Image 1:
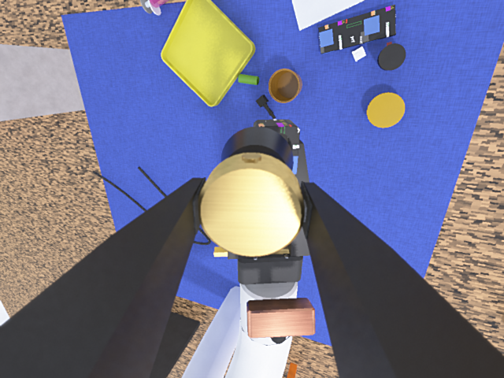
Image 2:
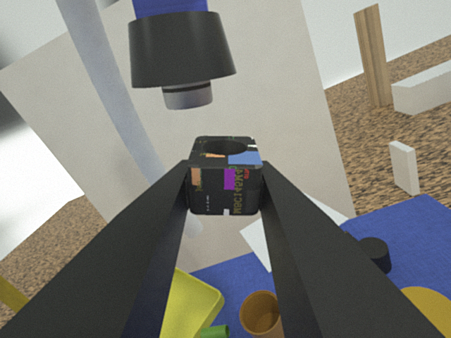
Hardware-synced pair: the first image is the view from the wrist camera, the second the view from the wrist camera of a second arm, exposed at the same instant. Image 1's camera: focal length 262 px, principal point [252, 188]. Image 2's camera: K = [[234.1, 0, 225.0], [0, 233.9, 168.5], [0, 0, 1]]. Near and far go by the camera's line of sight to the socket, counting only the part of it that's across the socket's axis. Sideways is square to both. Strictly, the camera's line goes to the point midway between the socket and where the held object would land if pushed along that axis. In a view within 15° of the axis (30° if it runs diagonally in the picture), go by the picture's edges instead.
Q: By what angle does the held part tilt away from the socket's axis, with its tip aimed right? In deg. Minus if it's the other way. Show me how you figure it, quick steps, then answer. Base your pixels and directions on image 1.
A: Tip at [257, 157]
50 mm back along its center line: [254, 184]
If it were straight, that would be at [265, 184]
The difference has a component of 10.0 px left
At about 1.68 px/mm, that's 10.0 / 1.68 = 6.0 mm
Its rear end leans asin(6.0 / 50) = 7° that way, so its tip points right
=> 7

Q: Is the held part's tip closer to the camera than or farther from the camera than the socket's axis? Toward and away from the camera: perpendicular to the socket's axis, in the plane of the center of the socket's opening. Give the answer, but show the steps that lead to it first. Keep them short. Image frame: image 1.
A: Image 1: tip at [257, 157], socket at [277, 148]
Image 2: tip at [189, 104], socket at [224, 146]
Let g be the gap along the axis, d the offset away from image 1's camera, and s the offset to the right in image 1
s ≈ -17.2 mm
In image 1 it looks -1.4 mm out along the axis: 0.33 g + 0.94 d + 0.11 s = -1.4
In image 2 it looks 21.7 mm out along the axis: 0.94 g - 0.33 d + 0.14 s = 21.7
Solving: g = 23.0 mm, d = -7.5 mm
=> Closer

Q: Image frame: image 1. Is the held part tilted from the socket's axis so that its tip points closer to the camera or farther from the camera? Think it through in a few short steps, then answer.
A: Tip at [257, 157]
50 mm back along its center line: [254, 184]
If it were straight, that would be at [265, 184]
The difference has a component of 4.1 px closer to the camera
At about 1.53 px/mm, that's 4.1 / 1.53 = 2.7 mm
Its rear end leans asin(2.7 / 50) = 3° that way, so its tip points farther from the camera
=> Farther
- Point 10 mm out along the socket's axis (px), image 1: [279, 152]
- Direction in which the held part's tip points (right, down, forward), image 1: [0.06, -0.43, 0.90]
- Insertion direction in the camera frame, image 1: [-0.07, -0.43, 0.90]
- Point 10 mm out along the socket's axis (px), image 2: [225, 129]
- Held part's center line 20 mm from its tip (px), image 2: [182, 63]
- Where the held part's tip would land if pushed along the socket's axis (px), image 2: [192, 145]
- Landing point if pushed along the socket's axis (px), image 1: [255, 148]

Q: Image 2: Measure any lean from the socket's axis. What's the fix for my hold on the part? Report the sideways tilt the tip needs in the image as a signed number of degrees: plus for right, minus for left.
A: -7°

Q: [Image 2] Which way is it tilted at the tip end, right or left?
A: right
